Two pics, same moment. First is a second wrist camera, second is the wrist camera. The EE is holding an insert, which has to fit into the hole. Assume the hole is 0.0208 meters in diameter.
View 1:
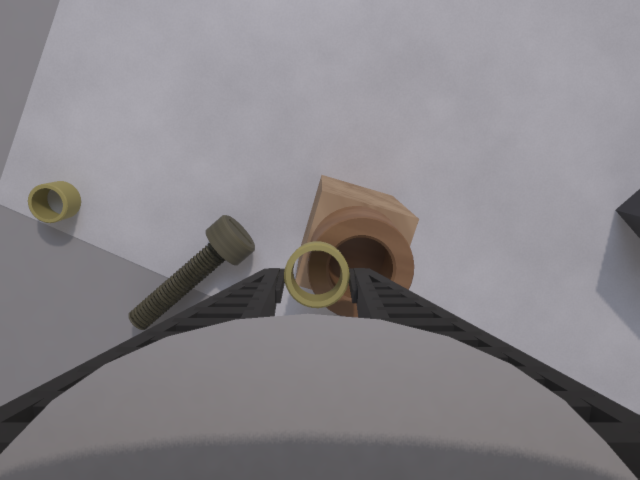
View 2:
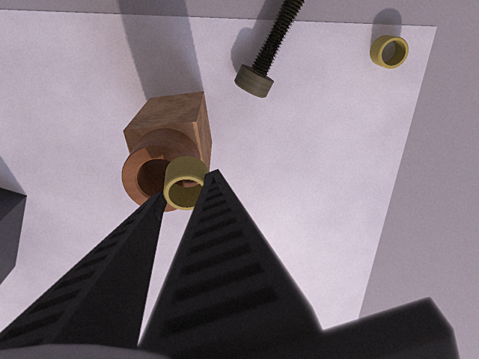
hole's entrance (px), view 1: (361, 269)
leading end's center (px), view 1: (317, 271)
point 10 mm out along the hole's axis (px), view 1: (363, 278)
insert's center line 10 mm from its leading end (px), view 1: (316, 274)
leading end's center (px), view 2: (187, 173)
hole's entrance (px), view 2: (159, 180)
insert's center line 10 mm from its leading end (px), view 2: (186, 187)
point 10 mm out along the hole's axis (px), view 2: (155, 191)
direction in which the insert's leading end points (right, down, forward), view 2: [-0.11, -0.59, 0.80]
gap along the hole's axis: 0.0039 m
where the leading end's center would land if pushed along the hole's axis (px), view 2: (188, 170)
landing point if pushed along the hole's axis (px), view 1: (317, 267)
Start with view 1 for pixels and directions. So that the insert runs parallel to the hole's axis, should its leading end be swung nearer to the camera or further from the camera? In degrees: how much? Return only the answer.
10.0° nearer
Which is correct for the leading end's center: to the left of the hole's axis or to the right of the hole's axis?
left
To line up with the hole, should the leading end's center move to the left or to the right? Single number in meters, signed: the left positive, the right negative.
-0.0138
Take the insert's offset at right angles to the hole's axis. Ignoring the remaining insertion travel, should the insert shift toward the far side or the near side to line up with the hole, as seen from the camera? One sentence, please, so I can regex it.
It should shift toward the far side.
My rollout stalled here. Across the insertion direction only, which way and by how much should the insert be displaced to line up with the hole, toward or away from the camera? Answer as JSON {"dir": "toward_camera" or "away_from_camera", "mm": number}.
{"dir": "away_from_camera", "mm": 2.6}
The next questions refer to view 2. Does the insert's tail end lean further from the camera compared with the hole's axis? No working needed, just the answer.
yes
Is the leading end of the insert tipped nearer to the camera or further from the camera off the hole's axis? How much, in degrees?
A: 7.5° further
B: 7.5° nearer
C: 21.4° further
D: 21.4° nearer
B
